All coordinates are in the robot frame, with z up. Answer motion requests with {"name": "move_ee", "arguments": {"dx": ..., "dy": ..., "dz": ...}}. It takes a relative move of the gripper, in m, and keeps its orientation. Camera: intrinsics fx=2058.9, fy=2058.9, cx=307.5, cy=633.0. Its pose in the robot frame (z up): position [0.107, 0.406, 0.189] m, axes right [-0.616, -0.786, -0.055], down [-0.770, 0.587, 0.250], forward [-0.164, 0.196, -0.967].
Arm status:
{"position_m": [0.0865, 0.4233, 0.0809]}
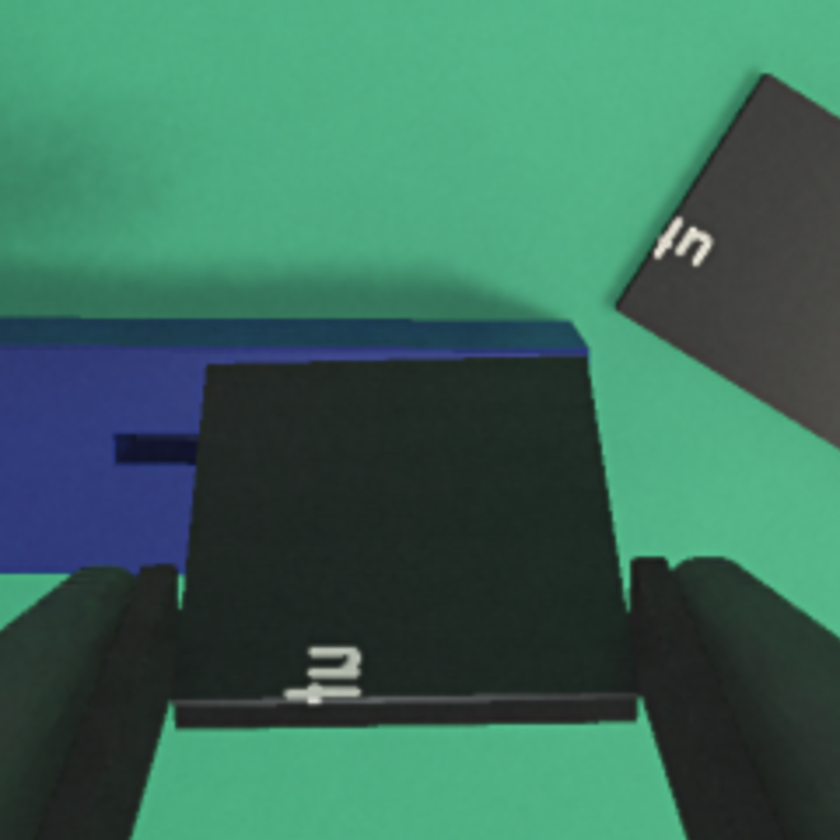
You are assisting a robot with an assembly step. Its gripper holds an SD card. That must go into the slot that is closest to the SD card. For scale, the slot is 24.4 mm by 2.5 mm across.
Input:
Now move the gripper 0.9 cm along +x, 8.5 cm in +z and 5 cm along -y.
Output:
{"name": "move_ee", "arguments": {"dx": 0.0090, "dy": -0.0500, "dz": 0.0850}}
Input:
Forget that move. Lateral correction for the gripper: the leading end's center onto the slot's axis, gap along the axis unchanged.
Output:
{"name": "move_ee", "arguments": {"dx": -0.0018, "dy": 0.0157, "dz": 0.0000}}
